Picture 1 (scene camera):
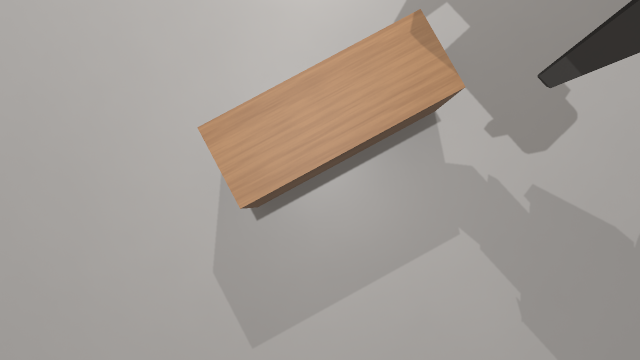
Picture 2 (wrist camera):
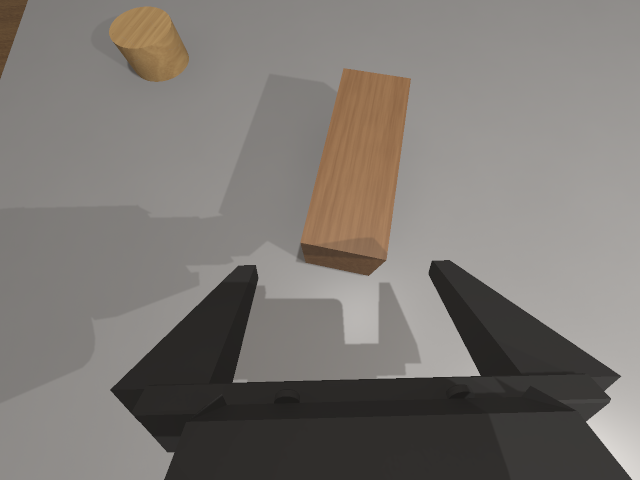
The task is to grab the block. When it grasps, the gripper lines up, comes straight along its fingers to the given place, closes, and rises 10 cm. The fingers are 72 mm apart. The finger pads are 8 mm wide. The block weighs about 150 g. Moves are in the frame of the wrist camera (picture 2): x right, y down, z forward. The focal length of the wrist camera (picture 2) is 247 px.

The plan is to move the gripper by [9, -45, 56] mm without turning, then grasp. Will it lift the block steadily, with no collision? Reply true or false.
true
